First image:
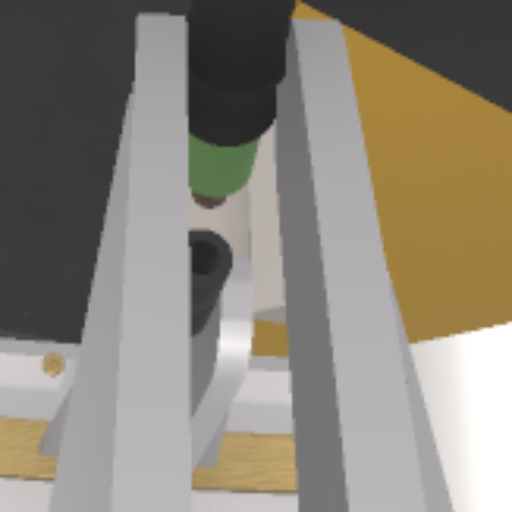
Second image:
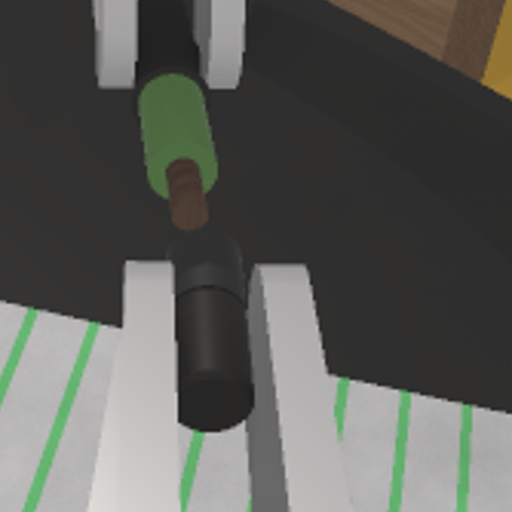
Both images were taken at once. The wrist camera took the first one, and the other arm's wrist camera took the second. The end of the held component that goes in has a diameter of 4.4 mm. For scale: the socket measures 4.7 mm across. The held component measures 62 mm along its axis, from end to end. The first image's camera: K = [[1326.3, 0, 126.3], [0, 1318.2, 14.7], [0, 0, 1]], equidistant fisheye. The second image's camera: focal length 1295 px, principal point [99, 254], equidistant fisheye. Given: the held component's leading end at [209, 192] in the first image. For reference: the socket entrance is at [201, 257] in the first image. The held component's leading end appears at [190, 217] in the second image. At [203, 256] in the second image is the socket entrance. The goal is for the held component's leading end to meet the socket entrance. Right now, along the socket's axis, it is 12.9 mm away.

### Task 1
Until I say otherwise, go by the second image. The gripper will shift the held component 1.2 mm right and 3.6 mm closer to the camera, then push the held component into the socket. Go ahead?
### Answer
Not yet. Swing the held component's back end 4° right, pivoting on its tip. Then make that move, and guide it straight in.
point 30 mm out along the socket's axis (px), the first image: [237, 163]
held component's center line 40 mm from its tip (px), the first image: [236, 36]
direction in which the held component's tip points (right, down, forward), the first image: [-0.01, 0.50, 0.87]
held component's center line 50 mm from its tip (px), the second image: [157, 22]
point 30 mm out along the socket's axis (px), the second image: [193, 118]
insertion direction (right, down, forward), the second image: [-0.03, 0.60, -0.80]
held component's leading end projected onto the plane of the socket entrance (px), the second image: [193, 282]
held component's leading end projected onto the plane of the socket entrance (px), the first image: [196, 230]
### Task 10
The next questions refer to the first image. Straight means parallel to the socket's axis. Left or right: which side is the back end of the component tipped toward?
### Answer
Left
